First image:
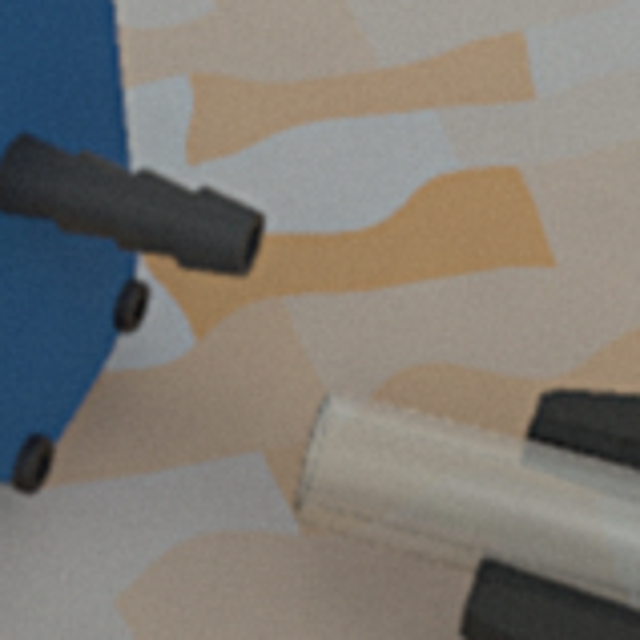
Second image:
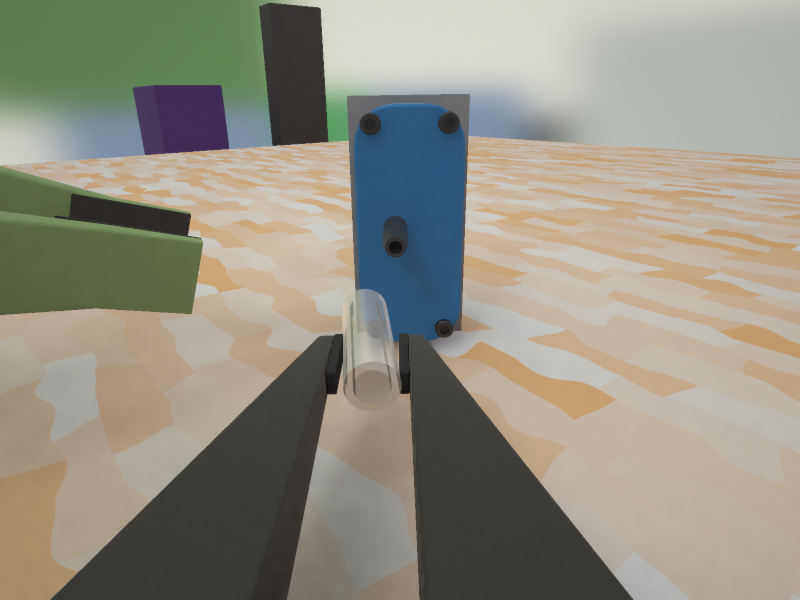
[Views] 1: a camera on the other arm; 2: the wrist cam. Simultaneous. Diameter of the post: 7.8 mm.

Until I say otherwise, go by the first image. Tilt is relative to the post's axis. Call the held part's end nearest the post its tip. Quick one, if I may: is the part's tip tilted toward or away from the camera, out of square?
Toward
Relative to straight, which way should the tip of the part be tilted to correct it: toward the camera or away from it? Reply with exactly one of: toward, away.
away
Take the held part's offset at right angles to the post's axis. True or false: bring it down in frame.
False
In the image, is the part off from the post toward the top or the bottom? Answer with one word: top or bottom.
bottom
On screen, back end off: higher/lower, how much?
Higher, 3°
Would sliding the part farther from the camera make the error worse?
Yes
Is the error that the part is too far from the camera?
Yes
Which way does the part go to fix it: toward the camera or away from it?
Toward the camera, 6.7 mm.
